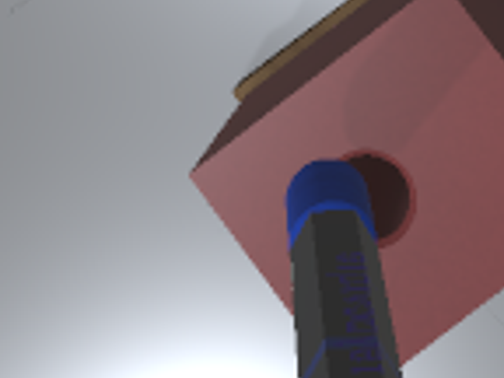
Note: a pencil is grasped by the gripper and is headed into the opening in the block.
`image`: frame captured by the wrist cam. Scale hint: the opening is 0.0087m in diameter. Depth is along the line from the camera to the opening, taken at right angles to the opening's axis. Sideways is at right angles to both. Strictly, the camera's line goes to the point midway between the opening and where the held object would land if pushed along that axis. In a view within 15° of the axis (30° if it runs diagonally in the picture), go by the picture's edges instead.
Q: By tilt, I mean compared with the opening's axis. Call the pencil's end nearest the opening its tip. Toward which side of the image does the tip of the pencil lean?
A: Left
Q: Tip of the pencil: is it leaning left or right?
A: Left.
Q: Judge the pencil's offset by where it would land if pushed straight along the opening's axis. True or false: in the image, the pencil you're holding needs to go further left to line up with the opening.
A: False
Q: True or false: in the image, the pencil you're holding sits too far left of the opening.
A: True
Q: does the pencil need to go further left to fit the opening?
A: no
